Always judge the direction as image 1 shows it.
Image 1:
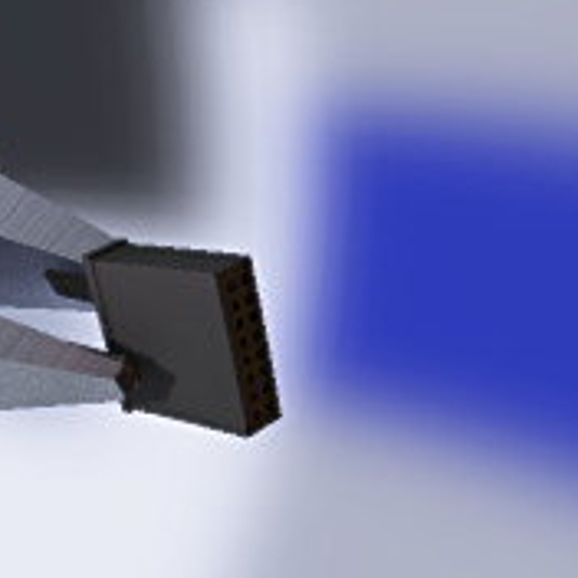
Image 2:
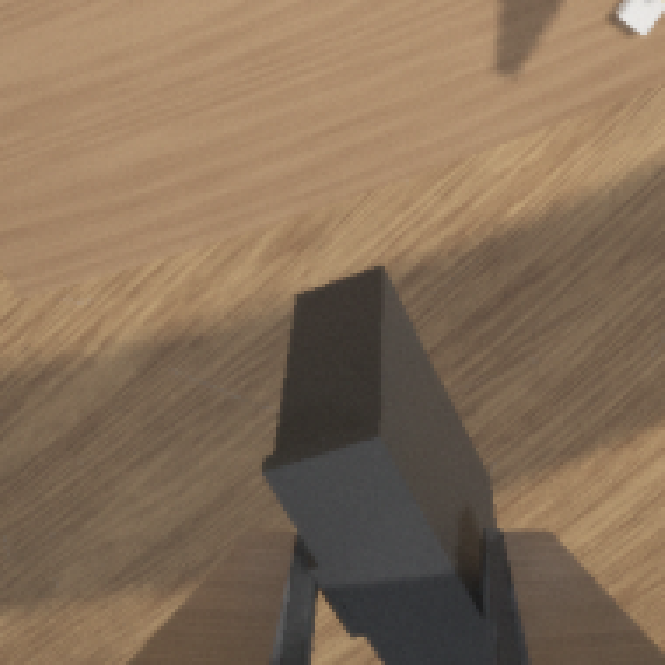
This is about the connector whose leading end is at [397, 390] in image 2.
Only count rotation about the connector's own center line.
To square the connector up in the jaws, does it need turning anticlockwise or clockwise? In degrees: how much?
Anticlockwise, 23°

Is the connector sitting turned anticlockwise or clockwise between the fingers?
Clockwise
